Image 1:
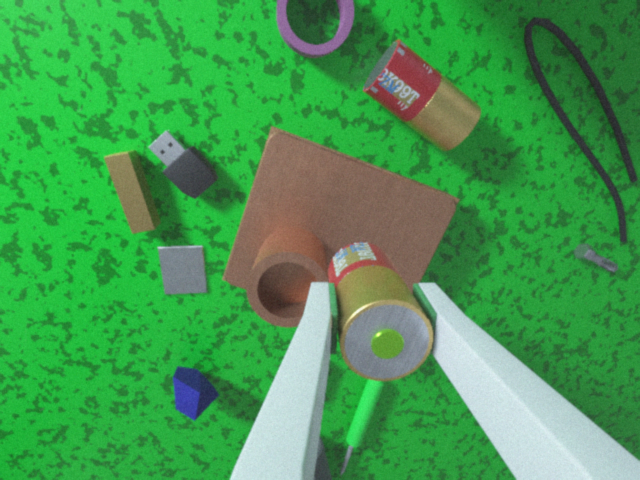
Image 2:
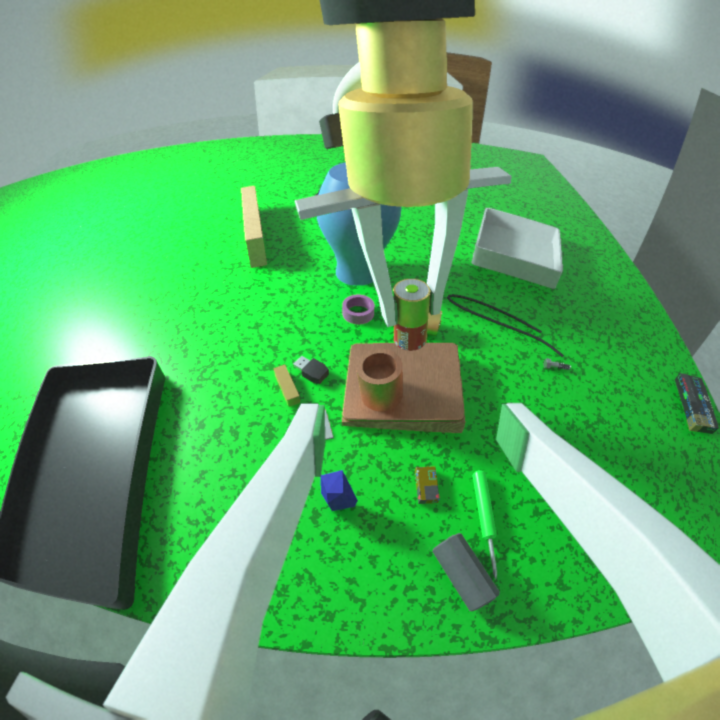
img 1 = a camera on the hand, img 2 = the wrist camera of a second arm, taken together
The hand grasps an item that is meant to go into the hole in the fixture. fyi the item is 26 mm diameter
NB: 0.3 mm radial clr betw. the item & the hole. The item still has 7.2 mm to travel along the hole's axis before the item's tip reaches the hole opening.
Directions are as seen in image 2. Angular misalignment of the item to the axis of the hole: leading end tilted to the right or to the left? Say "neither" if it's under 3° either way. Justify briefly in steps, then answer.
Leading end at (410, 339)
50 mm back along its center line: (412, 289)
If it were straight, that would be at (409, 290)
The difference has a component of 2.2 px to the right
At about 1.42 px/mm, that's 2.2 / 1.42 = 1.5 mm
Its tail end leans asin(1.5 / 50) = 2° that way, so its leading end points to the left
So: neither

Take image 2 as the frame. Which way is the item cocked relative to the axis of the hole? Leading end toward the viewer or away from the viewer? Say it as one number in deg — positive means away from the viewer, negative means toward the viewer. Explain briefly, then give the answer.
If it were straight, the item would be seen about 44° from end-on
It's seen about 45° from end-on
Its tail end leans 45 - 44 = 1° away from the viewer, so its leading end points toward the viewer
So: -1

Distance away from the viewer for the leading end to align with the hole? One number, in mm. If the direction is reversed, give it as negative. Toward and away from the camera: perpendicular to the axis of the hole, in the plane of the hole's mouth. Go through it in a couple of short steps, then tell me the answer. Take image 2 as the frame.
Image 2: leading end at (410, 339), hole at (379, 365)
Image 1: leading end at (360, 272), hole at (288, 290)
Let g be the gap along the axis, d the offset away from image 2's camera, and s the offset to the right in image 2
s ≈ 25.0 mm
In image 2 it looks 18.8 mm out along the axis: 0.64 g + 0.77 d - 0.05 s = 18.8
In image 1 it looks -11.6 mm out along the axis: 0.44 g - 0.89 d + 0.12 s = -11.6
Solving: g = 7.3 mm, d = 20.0 mm
So: -20.0

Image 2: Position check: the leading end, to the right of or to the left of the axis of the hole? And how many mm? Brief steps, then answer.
Leading end at (410, 339), hole at (379, 365)
Gap along the axis ≈ 7.2 mm
Pushed straight in, it lands at (410, 345)
Its miss has a component of 31.6 px to the right
Scale that way ≈ 1.27 px/mm
Offset = 31.6 / 1.27 = 24.9 mm
So: right, 24.9 mm
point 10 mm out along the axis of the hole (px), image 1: (286, 301)
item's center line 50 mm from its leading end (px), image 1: (386, 342)
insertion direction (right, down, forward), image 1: [-0.01, -0.31, 0.95]
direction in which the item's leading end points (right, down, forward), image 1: [-0.04, -0.30, 0.95]
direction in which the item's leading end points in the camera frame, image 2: [0.06, 0.66, 0.75]
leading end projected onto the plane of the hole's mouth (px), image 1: (358, 265)
